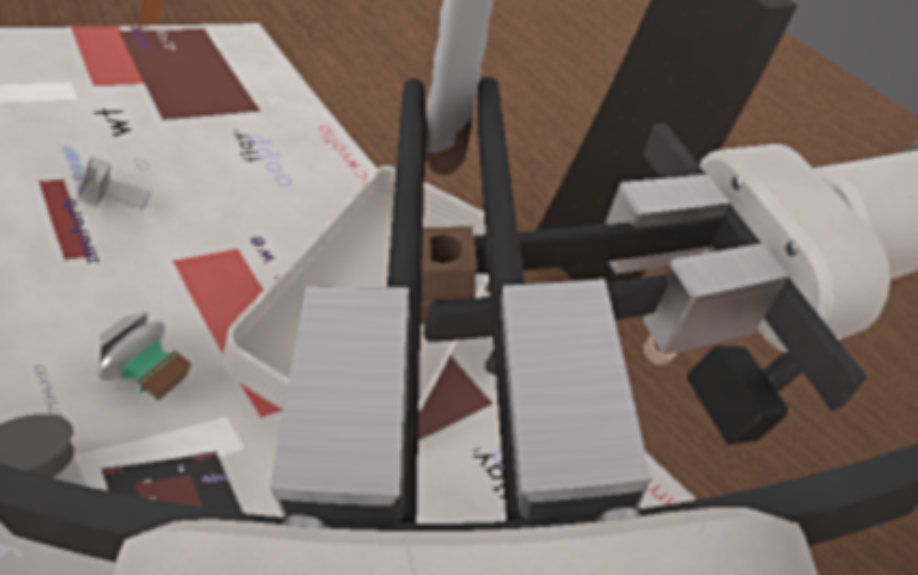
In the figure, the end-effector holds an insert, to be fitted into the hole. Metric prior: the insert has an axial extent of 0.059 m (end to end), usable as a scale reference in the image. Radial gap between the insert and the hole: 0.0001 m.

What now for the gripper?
Tilt the insert's back end 7° to the left and 3° nearer to the camera, pivoting on its tip. Twist it 29° anticlockwise, as seen from its back end. Then push it straight in.
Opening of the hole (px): [442, 247]
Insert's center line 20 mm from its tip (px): [453, 96]
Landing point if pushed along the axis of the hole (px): [442, 247]
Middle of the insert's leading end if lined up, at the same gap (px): [442, 167]
